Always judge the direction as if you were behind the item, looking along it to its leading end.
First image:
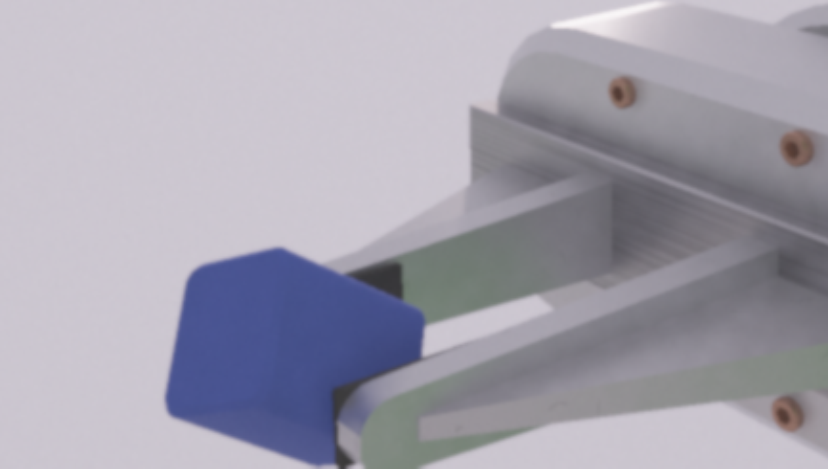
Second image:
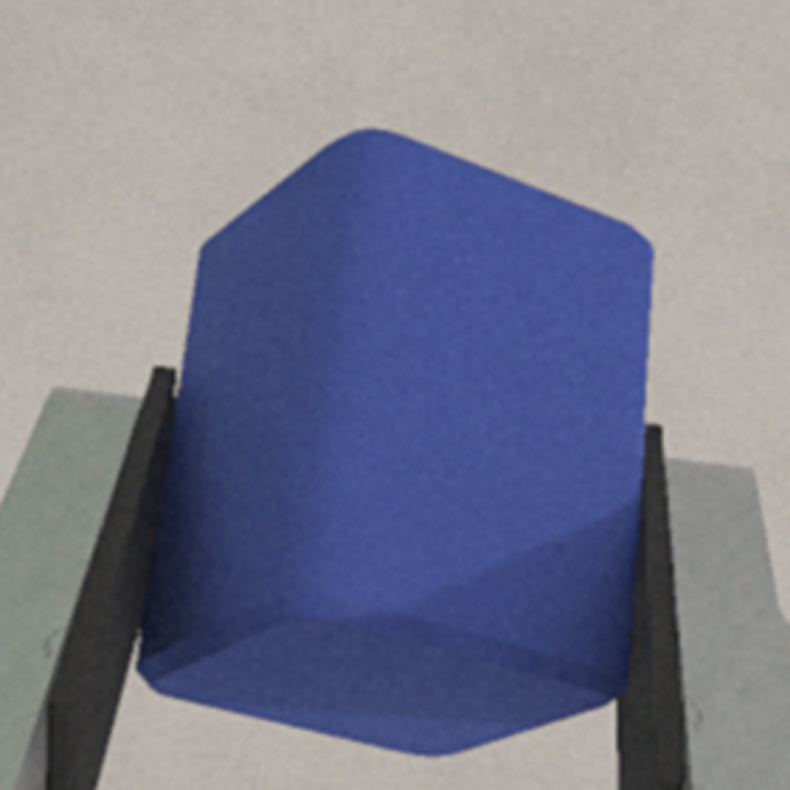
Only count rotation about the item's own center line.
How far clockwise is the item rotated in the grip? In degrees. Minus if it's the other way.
28.4

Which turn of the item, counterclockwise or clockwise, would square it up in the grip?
counterclockwise
